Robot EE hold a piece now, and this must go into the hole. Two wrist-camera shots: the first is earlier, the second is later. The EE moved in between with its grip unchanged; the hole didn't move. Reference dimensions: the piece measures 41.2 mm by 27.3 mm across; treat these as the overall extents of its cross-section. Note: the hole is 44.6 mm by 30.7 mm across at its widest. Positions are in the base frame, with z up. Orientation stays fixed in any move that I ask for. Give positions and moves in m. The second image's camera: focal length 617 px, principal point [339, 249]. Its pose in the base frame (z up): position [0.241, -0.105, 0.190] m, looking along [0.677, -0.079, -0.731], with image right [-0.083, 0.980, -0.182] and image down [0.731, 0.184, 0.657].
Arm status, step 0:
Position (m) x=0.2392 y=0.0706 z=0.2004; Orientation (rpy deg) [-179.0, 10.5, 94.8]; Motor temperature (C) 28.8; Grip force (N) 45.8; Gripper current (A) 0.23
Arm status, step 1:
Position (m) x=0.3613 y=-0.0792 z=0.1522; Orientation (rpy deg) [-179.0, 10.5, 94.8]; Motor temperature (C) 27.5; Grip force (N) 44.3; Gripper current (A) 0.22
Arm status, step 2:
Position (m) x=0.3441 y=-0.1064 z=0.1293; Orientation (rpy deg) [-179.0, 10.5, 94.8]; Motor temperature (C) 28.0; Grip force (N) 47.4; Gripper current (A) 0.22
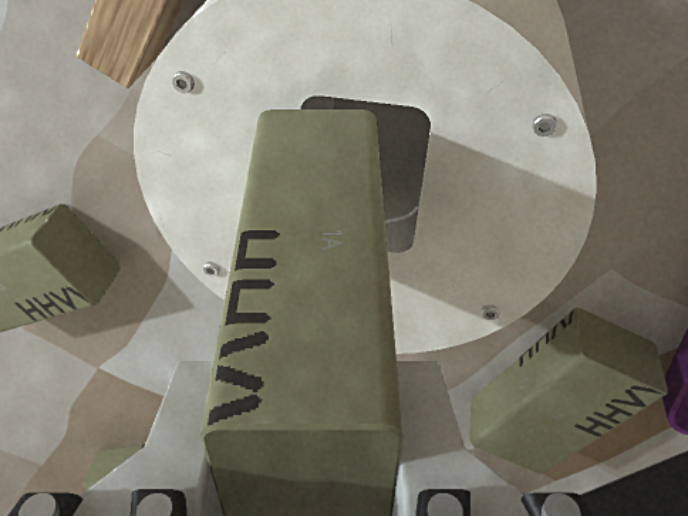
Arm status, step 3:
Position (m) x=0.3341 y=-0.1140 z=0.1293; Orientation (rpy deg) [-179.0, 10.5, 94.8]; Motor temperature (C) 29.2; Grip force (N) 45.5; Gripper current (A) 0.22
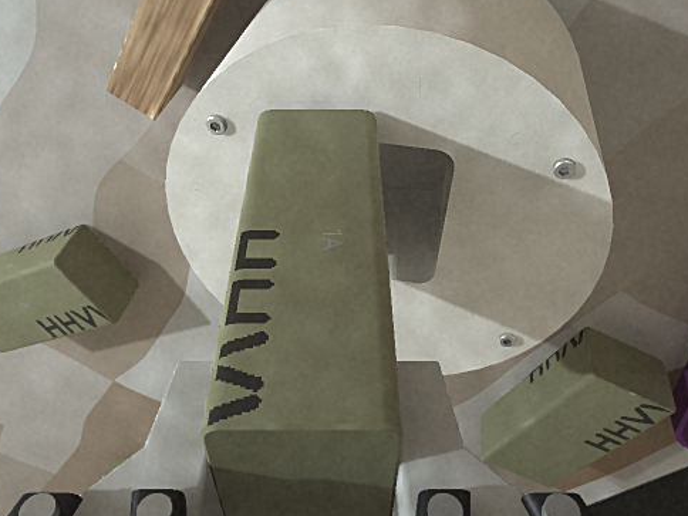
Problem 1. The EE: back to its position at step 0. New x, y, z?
x=0.2392 y=0.0706 z=0.2004
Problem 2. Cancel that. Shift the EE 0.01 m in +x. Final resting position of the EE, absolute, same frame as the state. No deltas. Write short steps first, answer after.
Now at x=0.3341 y=-0.1140 z=0.1293
Move by x=0.0100 y=0.0000 z=0.0000
x: 0.3341 + 0.0100 = 0.3441
y: -0.1140 + 0.0000 = -0.1140
z: 0.1293 + 0.0000 = 0.1293
Final answer: x=0.3441 y=-0.1140 z=0.1293
